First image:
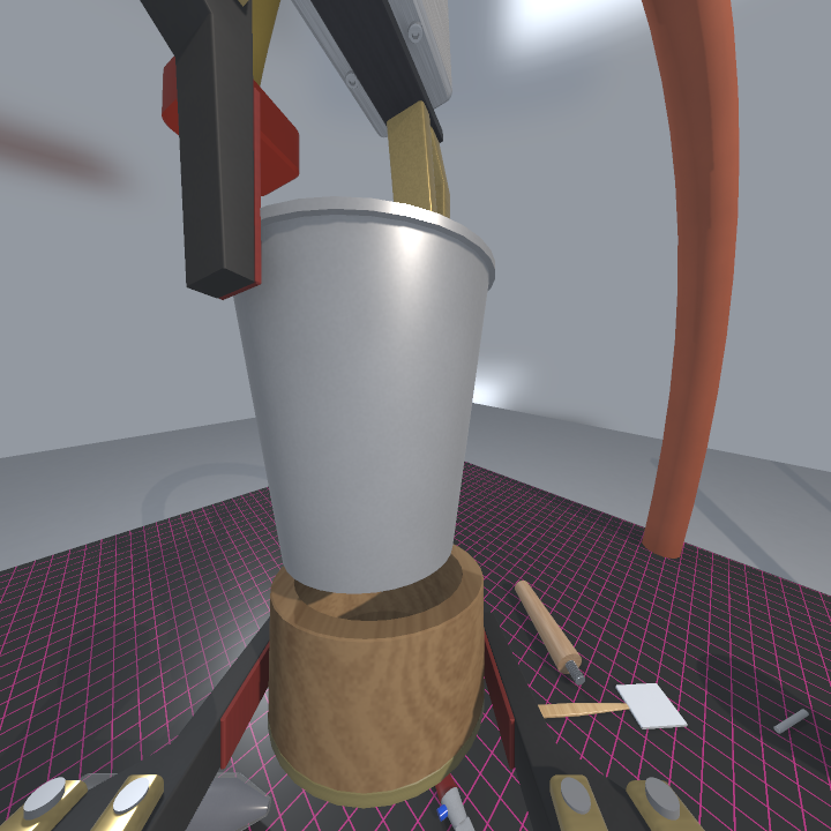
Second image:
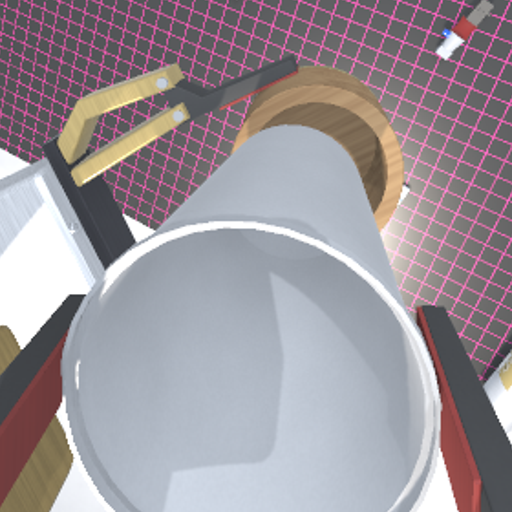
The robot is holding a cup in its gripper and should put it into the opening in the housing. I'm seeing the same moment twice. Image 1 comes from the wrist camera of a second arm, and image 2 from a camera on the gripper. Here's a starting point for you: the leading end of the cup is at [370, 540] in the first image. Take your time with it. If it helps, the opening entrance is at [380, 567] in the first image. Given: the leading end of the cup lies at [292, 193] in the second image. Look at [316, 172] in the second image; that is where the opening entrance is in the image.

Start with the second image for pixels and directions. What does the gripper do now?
Swing the cup's rear end 5 degrees right, pivoting on its tip. Move the cup 8 mm right and 2 mm toward the camera. Then push it straight in.
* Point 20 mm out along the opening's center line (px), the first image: [381, 504]
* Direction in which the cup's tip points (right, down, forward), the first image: [0.01, 1.00, 0.05]
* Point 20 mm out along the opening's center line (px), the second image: [317, 200]
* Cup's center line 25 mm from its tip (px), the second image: [282, 238]
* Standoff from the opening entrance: 12 mm
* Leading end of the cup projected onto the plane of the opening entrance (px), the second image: [293, 177]
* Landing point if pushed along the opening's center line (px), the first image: [370, 580]
